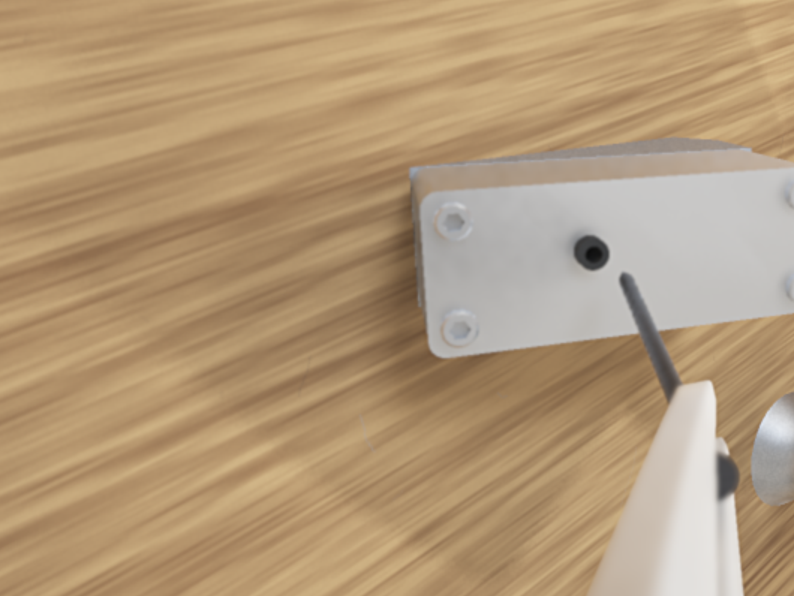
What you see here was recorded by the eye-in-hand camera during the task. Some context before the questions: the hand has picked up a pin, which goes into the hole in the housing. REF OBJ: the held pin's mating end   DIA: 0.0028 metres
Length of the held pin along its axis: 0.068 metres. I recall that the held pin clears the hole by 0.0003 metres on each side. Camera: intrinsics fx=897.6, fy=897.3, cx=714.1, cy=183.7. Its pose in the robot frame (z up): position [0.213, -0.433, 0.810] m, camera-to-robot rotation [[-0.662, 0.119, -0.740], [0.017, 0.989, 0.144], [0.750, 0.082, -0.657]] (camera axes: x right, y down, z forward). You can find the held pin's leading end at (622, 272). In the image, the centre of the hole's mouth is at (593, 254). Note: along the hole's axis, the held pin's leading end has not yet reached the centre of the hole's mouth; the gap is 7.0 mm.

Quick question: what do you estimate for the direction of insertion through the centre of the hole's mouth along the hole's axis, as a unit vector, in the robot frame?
[-0.47, 0.00, -0.88]
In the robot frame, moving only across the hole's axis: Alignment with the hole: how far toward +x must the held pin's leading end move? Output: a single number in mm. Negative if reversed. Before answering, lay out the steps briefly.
Move to the right ≈ -3.7 mm, along [-0.88, 0.02, 0.47]
Move toward the bottom of the picture ≈ -2.1 mm, along [0.02, 1.00, -0.01]
x: -3.7 × -0.88 + -2.1 × 0.02 = 3.2 mm
Final answer: 3.2
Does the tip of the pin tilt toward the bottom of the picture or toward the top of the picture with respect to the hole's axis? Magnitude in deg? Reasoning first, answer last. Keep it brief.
Tip at (622, 272)
30 mm back along its center line: (652, 340)
If it were straight, that would be at (674, 316)
The difference has a component of 23.3 px toward the bottom of the picture
At about 6.42 px/mm, that's 23.3 / 6.42 = 3.6 mm
Its rear end leans asin(3.6 / 30) = 7° that way, so its tip points toward the top of the picture
Final answer: up, 7°
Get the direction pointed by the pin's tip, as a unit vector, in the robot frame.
[-0.56, -0.12, -0.82]
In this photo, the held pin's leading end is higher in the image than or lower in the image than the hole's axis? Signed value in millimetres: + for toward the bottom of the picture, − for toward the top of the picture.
2.1
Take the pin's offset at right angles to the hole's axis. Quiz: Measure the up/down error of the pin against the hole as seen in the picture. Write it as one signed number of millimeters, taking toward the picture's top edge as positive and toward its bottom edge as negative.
-2.1 mm
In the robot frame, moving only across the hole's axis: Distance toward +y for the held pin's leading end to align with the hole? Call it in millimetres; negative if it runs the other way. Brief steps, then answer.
Move to the right ≈ -3.7 mm, along [-0.88, 0.02, 0.47]
Move toward the bottom of the picture ≈ -2.1 mm, along [0.02, 1.00, -0.01]
y: -3.7 × 0.02 + -2.1 × 1.0 = -2.2 mm
Final answer: -2.2
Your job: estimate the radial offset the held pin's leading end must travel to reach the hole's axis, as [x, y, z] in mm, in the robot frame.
[3.2, -2.2, -1.7]
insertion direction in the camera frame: [-0.35, -0.13, 0.93]
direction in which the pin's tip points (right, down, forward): [-0.25, -0.25, 0.94]
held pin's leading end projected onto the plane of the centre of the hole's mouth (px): (613, 264)
